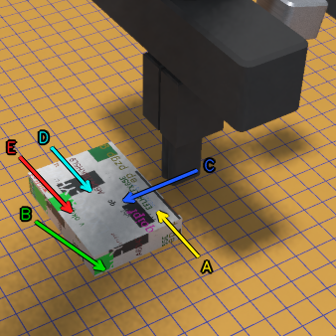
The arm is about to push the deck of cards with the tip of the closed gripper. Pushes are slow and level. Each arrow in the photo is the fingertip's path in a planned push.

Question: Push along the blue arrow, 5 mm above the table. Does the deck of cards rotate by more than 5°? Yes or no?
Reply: No
